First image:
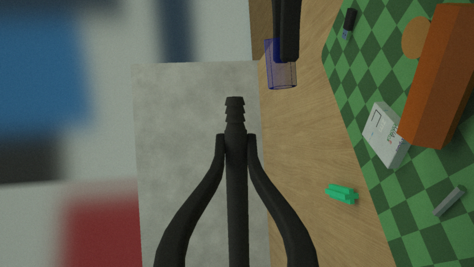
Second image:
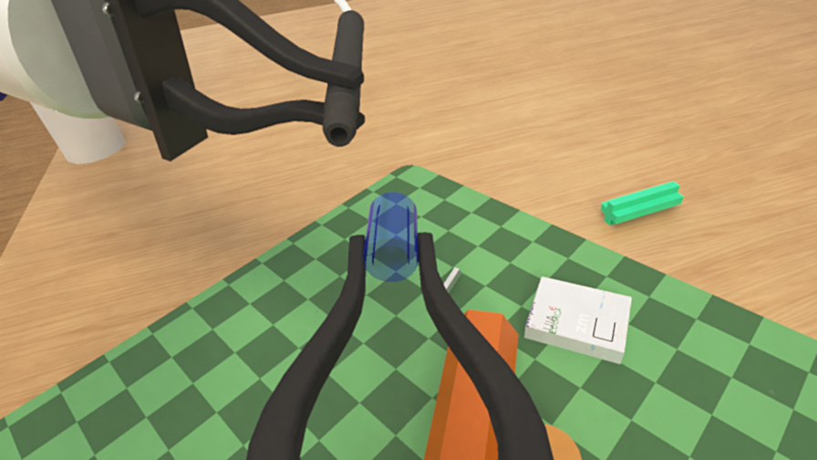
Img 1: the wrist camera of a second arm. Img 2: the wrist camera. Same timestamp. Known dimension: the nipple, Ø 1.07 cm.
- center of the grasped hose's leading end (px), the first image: [282, 87]
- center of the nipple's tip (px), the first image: [234, 97]
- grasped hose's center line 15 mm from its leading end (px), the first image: [280, 60]
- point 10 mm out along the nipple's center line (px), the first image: [234, 77]
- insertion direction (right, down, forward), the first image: [0.02, 0.98, 0.22]
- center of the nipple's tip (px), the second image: [338, 135]
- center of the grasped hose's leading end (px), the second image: [393, 212]
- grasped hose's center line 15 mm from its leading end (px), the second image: [391, 237]
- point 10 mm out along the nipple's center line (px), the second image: [336, 152]
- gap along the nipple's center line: 3.5 mm
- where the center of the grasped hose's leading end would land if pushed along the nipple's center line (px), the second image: [392, 206]
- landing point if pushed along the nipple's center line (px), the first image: [282, 93]
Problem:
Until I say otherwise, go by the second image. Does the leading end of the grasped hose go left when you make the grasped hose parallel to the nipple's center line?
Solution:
yes
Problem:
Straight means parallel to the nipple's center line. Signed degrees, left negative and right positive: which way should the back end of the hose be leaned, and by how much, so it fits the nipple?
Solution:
+4°
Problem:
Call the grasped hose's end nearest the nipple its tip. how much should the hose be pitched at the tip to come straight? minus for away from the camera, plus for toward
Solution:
+5°
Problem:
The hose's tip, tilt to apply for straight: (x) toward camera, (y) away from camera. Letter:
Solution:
x
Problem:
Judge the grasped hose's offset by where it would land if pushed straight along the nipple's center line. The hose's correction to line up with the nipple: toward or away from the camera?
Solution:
Toward
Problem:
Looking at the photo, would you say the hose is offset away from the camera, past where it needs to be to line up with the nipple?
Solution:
Yes
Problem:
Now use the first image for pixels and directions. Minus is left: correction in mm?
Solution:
-25.9 mm
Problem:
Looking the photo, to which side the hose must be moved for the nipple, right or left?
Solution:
Left
